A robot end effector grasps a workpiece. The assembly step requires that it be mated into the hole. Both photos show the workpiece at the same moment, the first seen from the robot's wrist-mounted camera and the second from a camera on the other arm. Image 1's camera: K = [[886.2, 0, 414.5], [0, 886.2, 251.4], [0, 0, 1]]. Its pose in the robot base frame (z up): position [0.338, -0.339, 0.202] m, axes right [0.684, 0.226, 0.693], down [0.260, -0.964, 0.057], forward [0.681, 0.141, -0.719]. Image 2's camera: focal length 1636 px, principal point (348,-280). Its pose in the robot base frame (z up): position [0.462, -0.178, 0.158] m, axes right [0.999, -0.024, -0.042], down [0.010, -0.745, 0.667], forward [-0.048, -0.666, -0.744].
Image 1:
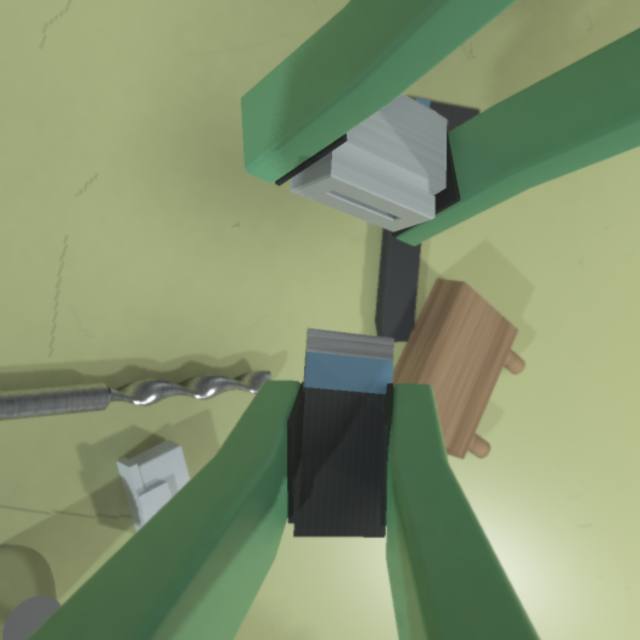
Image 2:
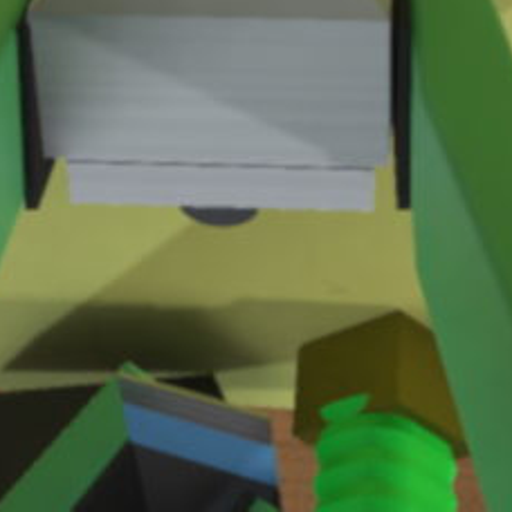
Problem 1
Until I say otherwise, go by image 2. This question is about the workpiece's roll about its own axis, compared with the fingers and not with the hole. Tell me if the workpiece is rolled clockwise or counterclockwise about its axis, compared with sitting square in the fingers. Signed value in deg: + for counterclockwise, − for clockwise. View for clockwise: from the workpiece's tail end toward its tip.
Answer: -28
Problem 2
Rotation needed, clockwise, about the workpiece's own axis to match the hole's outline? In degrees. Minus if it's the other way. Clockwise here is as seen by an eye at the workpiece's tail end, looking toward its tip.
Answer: 18
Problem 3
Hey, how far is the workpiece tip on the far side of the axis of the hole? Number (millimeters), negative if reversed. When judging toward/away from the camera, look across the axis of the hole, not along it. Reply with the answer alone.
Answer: -2
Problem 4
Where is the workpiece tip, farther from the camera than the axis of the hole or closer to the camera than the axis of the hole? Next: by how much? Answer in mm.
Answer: closer, 2 mm
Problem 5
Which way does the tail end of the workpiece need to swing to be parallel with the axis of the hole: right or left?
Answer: left
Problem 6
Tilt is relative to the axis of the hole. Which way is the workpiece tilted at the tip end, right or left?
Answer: Left
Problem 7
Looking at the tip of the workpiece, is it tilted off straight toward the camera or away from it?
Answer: Toward
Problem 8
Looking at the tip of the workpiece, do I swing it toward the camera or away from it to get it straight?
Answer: Away
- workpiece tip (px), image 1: (351,333)
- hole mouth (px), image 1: (364,206)
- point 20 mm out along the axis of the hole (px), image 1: (359,307)
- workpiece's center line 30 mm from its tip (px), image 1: (341,512)
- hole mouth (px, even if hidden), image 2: (228,166)
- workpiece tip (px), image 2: (192,395)
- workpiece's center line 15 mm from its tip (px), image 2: (209,491)
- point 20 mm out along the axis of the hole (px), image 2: (237,326)
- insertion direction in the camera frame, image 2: [-0.01, -0.90, -0.43]
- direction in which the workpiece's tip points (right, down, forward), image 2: [-0.07, -0.87, -0.49]
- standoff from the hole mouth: 26 mm
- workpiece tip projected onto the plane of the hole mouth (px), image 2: (176,188)
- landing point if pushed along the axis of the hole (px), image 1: (358,195)
